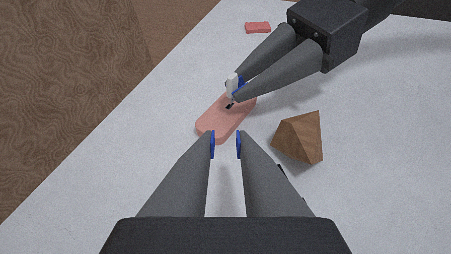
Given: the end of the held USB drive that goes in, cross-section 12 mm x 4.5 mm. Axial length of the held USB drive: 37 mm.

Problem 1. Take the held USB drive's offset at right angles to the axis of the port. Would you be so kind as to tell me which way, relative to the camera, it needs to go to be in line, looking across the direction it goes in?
Away from the camera

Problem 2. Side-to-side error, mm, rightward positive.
2.8 mm

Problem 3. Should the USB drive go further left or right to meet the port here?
left

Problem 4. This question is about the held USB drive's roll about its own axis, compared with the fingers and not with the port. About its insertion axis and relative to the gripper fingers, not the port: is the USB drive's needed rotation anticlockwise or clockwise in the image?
clockwise
